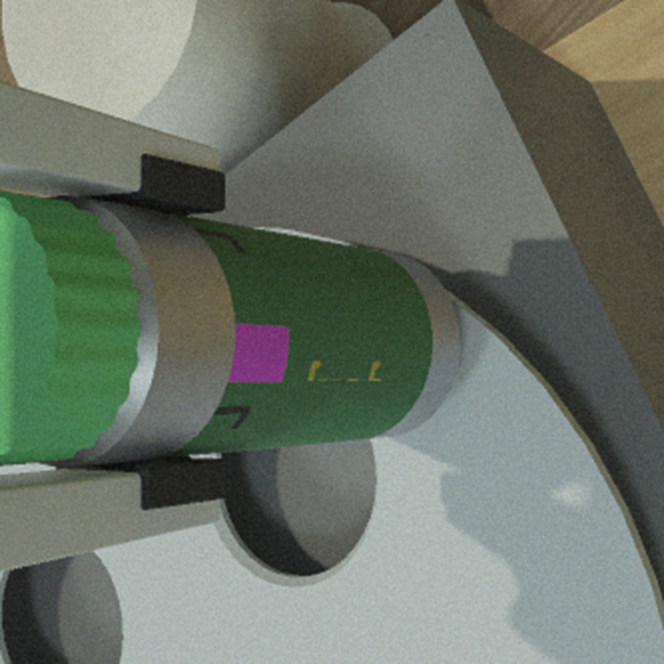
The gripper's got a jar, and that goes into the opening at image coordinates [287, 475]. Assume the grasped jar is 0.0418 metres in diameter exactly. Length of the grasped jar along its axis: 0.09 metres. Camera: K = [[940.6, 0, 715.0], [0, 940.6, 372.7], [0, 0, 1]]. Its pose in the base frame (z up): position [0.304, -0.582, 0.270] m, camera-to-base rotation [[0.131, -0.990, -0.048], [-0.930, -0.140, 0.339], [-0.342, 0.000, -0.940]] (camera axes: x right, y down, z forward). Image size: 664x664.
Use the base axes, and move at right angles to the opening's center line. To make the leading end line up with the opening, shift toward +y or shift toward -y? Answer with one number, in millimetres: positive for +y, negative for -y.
27.3

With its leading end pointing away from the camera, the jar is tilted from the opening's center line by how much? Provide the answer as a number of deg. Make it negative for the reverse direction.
0

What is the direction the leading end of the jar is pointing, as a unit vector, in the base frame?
[0.00, 0.00, -1.00]

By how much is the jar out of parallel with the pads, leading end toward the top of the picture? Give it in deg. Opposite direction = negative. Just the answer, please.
0

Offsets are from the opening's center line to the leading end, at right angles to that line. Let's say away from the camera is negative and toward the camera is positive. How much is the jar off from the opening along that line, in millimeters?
+33.7 mm

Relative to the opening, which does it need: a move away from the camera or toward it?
away

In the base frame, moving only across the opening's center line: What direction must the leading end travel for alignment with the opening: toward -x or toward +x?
-x

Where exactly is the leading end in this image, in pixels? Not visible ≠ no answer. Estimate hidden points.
(388, 345)

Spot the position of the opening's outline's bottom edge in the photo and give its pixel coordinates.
(292, 578)

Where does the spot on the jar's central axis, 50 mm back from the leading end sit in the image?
(201, 337)

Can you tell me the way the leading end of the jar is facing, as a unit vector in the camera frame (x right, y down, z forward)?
[0.34, 0.00, 0.94]

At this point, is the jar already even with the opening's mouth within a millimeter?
no

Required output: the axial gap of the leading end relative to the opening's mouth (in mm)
2.6 mm

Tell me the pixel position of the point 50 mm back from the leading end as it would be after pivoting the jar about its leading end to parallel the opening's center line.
(201, 337)

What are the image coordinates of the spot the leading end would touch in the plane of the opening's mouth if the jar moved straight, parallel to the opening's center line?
(395, 345)
